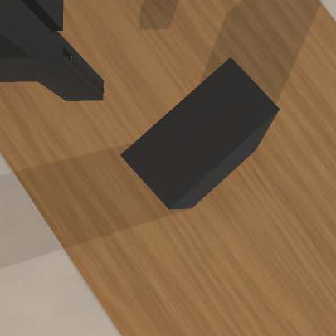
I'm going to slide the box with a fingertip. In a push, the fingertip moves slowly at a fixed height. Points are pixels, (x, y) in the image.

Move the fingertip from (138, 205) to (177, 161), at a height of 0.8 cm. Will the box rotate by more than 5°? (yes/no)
yes
